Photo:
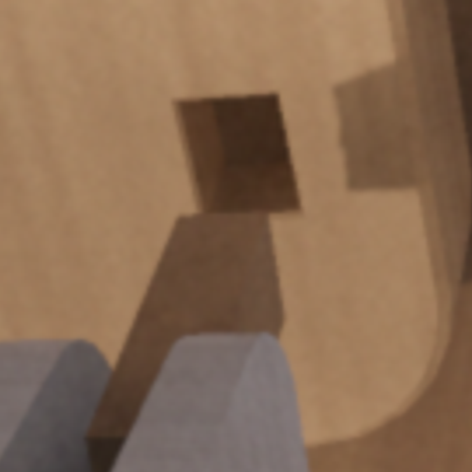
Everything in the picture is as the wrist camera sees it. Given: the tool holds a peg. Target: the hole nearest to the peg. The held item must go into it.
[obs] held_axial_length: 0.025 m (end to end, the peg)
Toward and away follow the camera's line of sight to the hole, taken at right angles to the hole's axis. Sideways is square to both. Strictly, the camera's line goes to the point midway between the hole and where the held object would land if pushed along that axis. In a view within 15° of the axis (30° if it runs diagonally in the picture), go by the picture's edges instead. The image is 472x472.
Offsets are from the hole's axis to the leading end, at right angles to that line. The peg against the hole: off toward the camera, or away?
away
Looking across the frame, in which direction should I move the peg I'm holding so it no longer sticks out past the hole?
To the left.
